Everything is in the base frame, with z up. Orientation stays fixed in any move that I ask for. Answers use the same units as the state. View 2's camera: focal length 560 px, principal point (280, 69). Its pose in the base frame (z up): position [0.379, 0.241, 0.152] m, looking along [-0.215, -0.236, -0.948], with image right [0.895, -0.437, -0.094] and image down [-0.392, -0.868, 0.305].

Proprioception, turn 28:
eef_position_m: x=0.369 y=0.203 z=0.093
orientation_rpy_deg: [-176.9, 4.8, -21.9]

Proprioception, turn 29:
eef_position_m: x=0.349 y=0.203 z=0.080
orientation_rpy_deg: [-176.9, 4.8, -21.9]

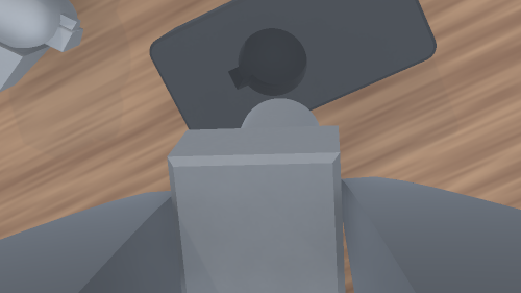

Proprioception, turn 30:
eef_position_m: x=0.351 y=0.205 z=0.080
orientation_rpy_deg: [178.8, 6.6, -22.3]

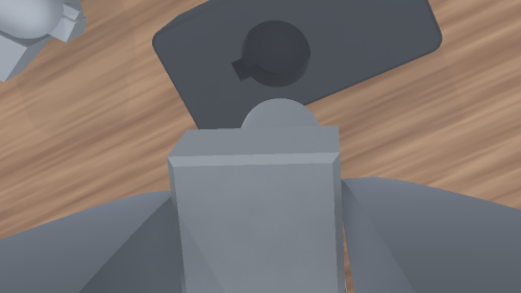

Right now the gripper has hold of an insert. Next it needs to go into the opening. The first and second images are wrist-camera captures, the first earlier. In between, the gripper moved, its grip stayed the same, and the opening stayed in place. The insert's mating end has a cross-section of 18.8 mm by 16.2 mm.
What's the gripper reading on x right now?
0.351

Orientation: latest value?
[178.8, 6.6, -22.3]

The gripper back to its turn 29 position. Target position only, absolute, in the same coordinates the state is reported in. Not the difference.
x=0.349 y=0.203 z=0.080
